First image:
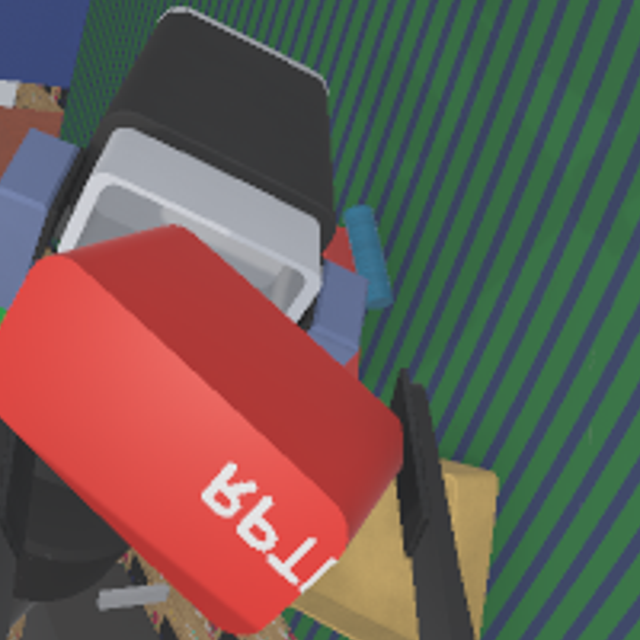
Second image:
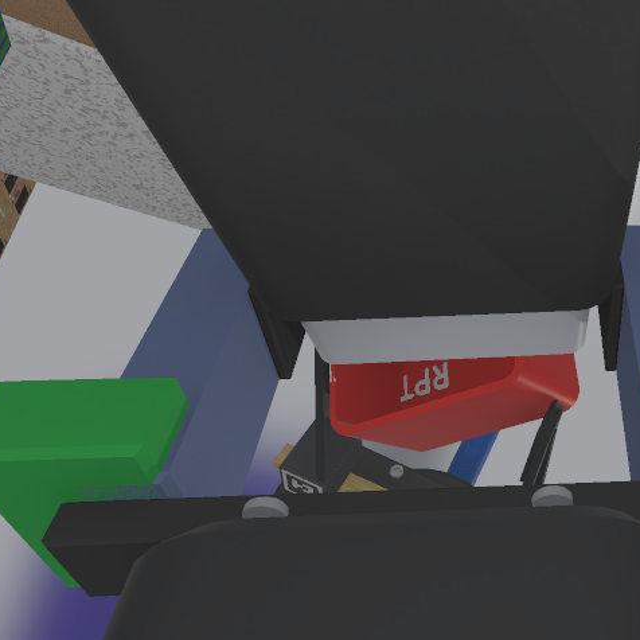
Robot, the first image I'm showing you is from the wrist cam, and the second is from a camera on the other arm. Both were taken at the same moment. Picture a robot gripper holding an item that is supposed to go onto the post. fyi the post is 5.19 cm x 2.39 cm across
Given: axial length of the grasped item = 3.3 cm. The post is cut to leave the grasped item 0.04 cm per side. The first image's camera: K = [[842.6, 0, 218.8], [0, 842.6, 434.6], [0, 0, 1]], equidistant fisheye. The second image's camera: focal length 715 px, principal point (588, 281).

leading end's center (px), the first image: (245, 382)
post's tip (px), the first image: (188, 267)
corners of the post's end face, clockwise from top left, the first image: (94, 166), (327, 278), (271, 358), (52, 258)
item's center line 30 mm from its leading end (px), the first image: (156, 444)
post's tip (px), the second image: (455, 305)
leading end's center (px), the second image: (419, 356)
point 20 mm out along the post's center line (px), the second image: (462, 348)
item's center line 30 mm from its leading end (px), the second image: (481, 381)
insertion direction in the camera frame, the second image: [0.07, -0.52, -0.85]
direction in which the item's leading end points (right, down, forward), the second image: [-0.39, -0.33, -0.86]
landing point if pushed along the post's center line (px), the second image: (395, 279)
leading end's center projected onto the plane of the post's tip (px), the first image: (256, 267)

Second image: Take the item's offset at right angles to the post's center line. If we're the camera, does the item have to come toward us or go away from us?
toward us

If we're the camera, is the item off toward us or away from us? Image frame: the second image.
away from us

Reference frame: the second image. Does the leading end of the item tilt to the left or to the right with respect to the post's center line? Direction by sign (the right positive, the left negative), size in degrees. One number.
-29

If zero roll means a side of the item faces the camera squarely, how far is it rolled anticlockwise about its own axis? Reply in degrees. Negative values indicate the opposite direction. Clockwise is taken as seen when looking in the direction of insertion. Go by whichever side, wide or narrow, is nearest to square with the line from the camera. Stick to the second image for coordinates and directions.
-34

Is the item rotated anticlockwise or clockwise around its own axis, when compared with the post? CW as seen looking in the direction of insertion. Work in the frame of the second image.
clockwise

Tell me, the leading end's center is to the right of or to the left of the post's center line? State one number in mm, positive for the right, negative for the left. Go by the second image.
-10.3

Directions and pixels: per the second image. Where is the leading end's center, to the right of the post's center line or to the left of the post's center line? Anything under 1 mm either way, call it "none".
left
